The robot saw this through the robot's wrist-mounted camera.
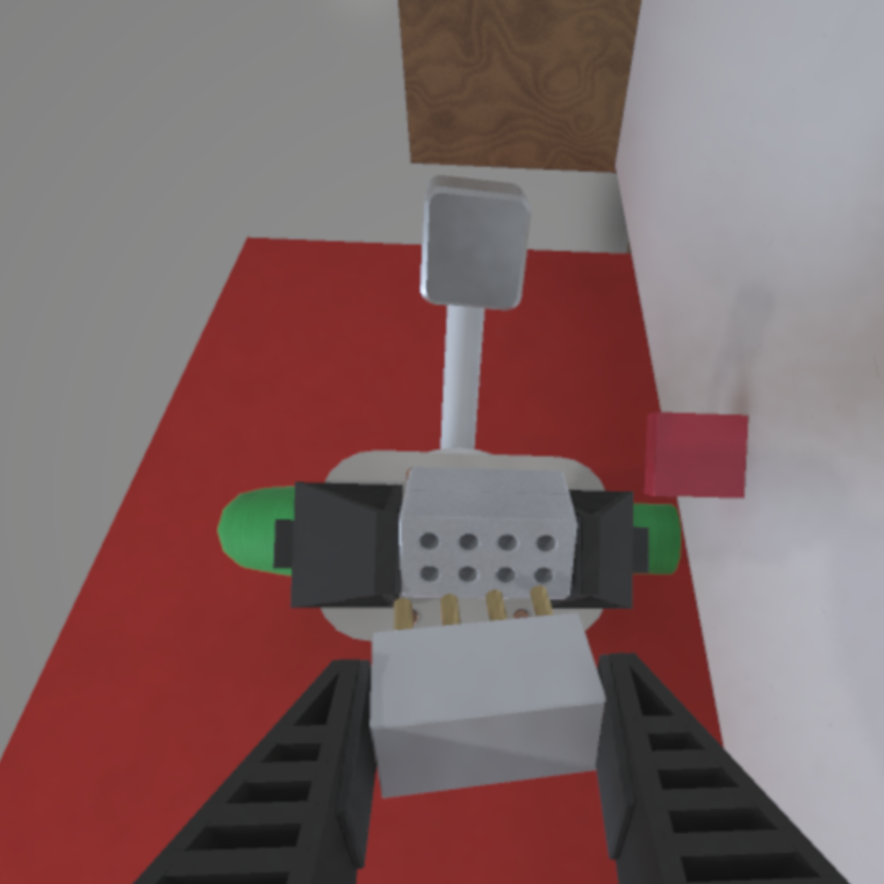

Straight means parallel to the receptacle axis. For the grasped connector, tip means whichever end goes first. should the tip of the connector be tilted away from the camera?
yes
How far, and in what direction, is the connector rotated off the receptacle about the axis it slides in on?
3 degrees counterclockwise
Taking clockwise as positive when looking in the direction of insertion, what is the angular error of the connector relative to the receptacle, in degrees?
-3°
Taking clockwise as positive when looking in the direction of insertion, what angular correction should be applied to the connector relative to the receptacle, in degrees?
3°
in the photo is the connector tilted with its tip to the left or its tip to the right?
left
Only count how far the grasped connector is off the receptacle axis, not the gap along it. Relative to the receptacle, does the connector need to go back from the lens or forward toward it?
Back from the lens, 1 mm.
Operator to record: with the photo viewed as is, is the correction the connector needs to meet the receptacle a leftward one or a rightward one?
Rightward
